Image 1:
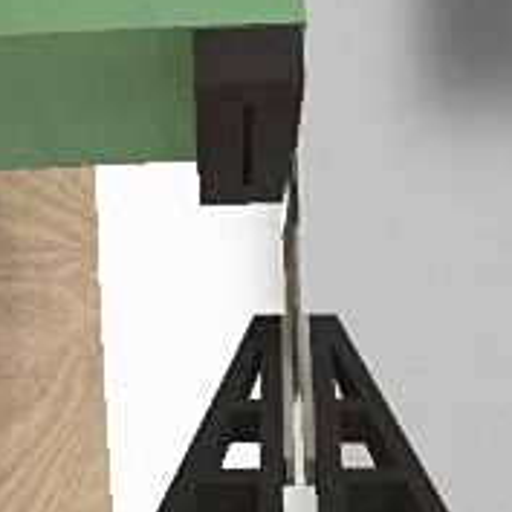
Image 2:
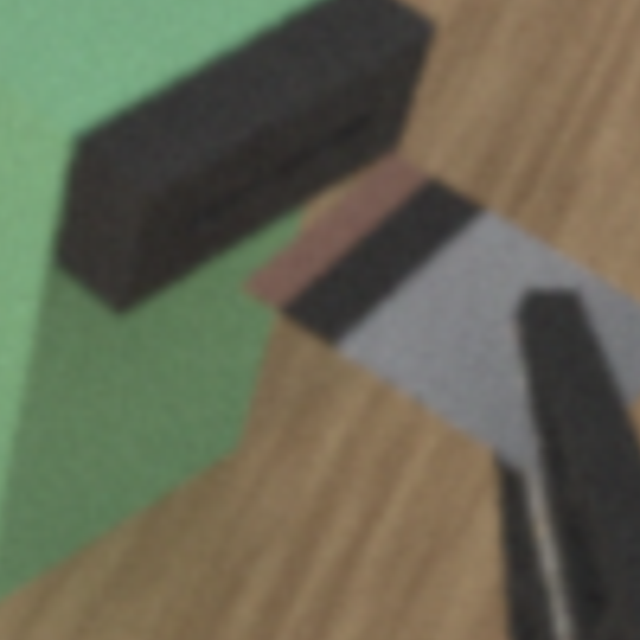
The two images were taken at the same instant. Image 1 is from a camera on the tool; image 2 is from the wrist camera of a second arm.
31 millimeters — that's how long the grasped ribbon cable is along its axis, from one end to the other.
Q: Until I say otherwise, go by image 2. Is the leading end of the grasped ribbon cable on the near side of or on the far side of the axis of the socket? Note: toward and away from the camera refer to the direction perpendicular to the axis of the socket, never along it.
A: Near side
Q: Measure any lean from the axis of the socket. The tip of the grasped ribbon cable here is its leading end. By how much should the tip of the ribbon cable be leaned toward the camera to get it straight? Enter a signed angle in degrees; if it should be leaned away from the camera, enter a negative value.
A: -7°
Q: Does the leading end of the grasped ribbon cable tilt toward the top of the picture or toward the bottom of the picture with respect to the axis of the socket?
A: Down
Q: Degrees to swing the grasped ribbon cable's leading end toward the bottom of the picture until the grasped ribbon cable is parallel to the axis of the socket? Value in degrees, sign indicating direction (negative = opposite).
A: -4
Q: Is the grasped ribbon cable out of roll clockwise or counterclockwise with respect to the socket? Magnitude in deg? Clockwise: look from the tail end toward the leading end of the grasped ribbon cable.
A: 0°
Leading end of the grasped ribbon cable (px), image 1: (288, 182)
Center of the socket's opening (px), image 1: (247, 150)
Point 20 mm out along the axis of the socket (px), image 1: (255, 269)
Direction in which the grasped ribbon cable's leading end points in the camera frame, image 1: [-0.02, -0.94, 0.34]
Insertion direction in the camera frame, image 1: [-0.07, -0.88, 0.46]
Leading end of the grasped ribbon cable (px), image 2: (319, 219)
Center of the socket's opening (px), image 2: (282, 171)
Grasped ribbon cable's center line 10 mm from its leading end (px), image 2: (413, 278)
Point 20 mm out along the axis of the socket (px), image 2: (447, 293)
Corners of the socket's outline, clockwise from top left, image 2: (192, 219), (373, 112), (369, 125), (189, 232)
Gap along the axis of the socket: 10 mm
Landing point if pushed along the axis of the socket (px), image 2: (239, 160)
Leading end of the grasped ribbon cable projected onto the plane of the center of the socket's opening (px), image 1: (283, 124)
